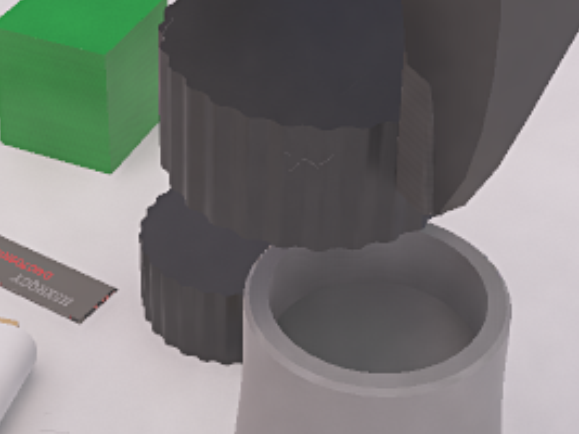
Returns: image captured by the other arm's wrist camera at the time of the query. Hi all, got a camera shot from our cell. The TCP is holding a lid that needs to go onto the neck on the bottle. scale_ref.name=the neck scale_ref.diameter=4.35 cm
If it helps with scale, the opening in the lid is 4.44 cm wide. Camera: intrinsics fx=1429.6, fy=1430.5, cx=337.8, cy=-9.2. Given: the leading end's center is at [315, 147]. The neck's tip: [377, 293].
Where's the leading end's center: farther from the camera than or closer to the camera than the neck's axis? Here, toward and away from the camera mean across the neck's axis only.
Farther

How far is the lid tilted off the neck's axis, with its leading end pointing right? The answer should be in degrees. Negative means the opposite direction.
-1

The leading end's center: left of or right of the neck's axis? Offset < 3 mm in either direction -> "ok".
Left
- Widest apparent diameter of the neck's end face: 258 px
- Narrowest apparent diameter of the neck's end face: 174 px
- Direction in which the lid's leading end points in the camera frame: [-0.06, 0.86, 0.51]
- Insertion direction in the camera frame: [-0.04, 0.87, 0.49]
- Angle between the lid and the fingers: 2 degrees
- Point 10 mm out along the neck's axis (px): [381, 245]
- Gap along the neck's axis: 20.7 mm
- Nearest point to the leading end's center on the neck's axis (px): [384, 191]
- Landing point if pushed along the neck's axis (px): [311, 247]
